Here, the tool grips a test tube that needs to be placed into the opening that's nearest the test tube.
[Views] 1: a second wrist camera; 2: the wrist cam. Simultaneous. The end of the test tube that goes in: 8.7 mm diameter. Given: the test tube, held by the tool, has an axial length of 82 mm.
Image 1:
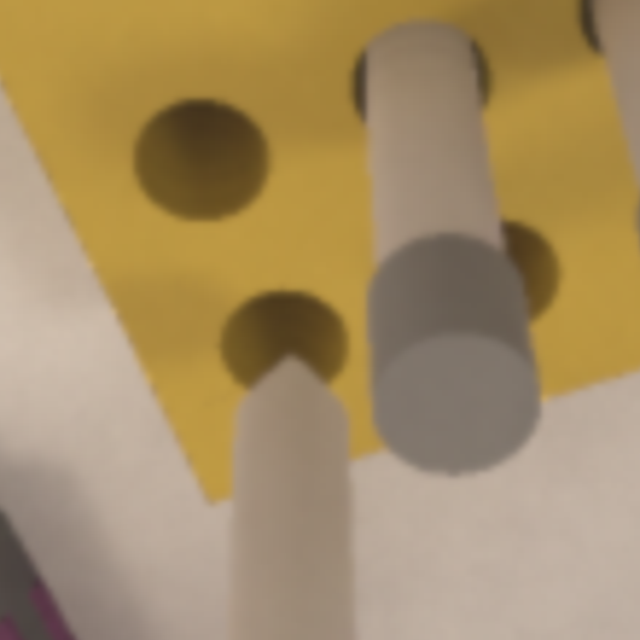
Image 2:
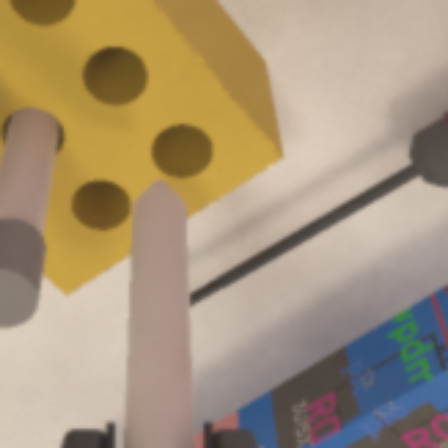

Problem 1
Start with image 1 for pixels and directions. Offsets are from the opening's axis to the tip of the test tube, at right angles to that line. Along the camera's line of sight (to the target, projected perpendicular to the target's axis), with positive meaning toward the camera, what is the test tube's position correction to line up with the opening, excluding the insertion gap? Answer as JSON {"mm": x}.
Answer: {"mm": -4.0}
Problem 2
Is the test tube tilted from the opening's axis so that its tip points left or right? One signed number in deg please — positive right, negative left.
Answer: 0
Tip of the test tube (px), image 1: (291, 369)
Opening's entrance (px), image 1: (284, 345)
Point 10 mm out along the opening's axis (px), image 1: (284, 411)
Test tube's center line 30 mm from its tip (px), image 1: (291, 606)
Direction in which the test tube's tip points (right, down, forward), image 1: [0.00, -0.57, 0.82]
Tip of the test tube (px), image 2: (159, 185)
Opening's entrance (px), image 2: (182, 151)
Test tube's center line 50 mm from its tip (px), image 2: (159, 393)
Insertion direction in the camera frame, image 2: [0.00, -0.57, 0.82]
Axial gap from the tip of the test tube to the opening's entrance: 10.0 mm
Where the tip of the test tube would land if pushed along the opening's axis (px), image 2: (159, 154)
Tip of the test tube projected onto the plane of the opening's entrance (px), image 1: (291, 304)
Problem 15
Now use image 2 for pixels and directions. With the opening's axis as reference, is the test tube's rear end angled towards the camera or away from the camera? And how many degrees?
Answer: 0 degrees
